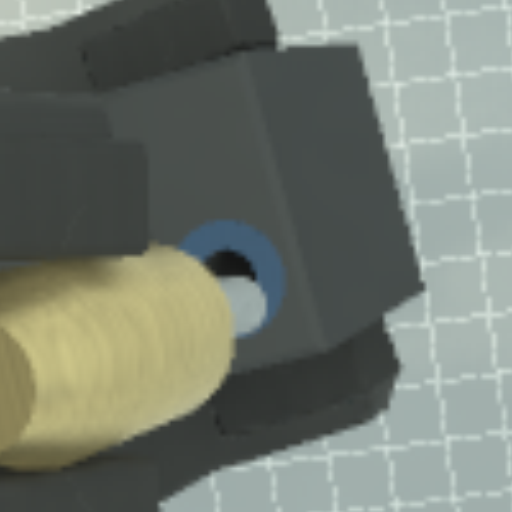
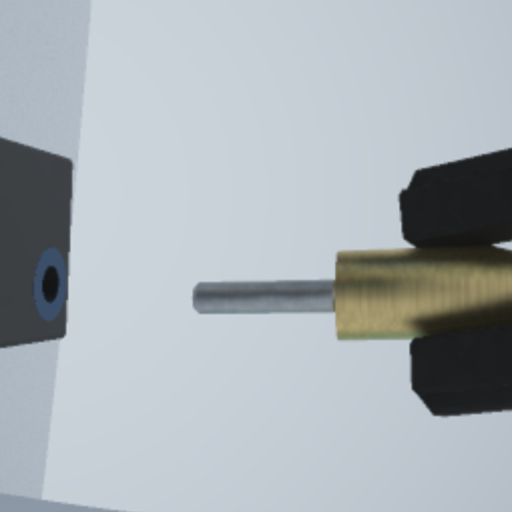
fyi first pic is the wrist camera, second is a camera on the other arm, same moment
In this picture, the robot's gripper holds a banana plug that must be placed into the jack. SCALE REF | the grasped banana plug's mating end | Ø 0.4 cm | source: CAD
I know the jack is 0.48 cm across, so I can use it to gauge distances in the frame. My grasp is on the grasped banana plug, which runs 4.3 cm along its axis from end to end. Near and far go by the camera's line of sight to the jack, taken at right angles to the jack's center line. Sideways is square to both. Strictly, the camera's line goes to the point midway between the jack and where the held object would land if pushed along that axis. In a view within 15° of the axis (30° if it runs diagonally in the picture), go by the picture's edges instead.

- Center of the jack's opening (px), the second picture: (50, 284)
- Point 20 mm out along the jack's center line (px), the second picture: (204, 291)
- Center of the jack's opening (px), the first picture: (227, 279)

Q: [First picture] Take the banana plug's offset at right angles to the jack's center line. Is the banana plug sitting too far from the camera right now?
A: No

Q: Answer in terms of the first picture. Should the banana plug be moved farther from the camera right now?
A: Yes
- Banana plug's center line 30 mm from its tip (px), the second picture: (437, 292)
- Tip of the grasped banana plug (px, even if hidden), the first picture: (240, 304)
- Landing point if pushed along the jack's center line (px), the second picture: (71, 291)
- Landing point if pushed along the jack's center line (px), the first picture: (308, 272)

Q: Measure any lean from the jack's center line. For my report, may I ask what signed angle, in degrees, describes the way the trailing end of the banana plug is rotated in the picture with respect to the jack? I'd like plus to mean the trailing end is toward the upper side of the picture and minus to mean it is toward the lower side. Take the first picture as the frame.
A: +3°
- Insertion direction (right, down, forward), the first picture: [0.27, -0.11, 0.96]
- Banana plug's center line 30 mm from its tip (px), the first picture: (74, 355)
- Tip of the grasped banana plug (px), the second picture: (195, 297)
